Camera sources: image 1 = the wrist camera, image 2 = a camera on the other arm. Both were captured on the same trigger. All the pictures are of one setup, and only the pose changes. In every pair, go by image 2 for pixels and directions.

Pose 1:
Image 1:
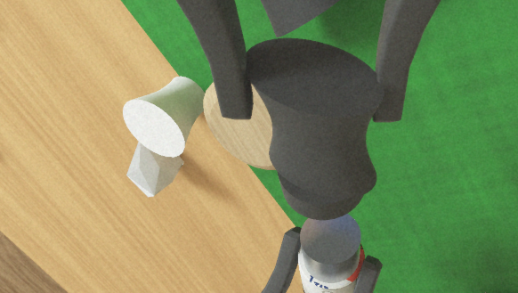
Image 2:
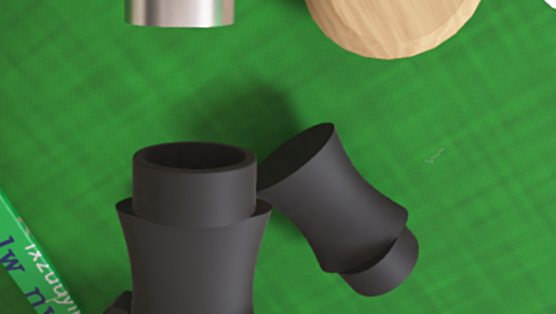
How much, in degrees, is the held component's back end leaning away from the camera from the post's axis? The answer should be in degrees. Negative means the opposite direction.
-4

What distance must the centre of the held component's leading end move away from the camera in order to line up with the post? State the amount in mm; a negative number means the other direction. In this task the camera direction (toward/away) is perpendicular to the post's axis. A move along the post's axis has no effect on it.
-4

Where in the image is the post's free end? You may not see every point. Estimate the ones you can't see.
(179, 21)

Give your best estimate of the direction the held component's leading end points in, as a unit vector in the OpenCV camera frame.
[0.02, -1.00, -0.08]

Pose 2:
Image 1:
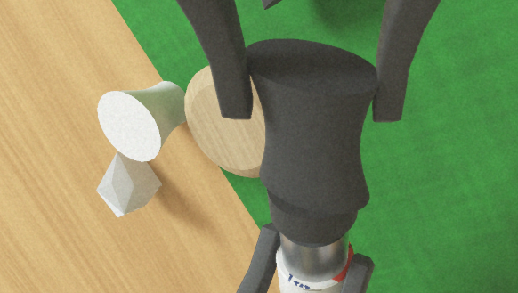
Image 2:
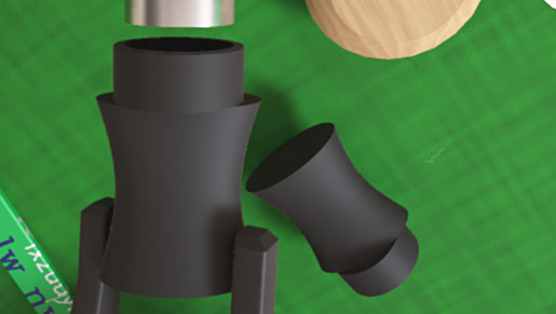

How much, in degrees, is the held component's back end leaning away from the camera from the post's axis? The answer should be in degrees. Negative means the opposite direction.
0

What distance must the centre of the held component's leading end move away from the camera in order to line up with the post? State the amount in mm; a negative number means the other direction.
0

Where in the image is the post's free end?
(179, 21)

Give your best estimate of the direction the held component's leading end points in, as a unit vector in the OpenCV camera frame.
[0.02, -0.99, -0.15]

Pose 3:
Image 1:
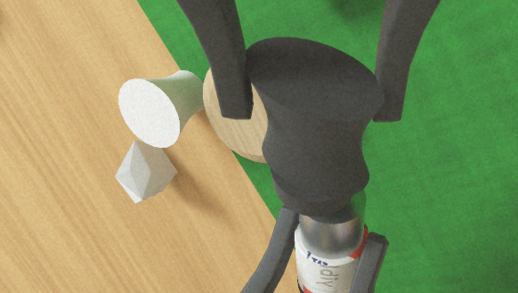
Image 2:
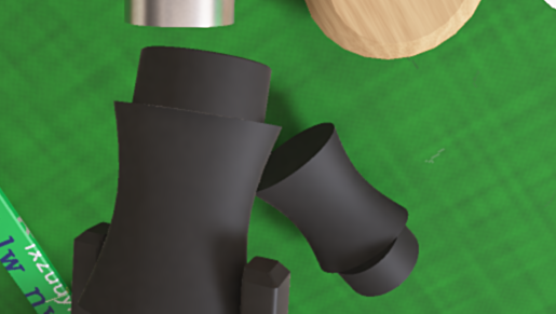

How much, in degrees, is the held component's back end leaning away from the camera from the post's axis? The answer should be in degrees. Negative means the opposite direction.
-16

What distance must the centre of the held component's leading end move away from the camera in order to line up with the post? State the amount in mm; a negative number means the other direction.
1

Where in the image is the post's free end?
(179, 21)

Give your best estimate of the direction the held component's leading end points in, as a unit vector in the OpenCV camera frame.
[0.15, -0.98, 0.13]
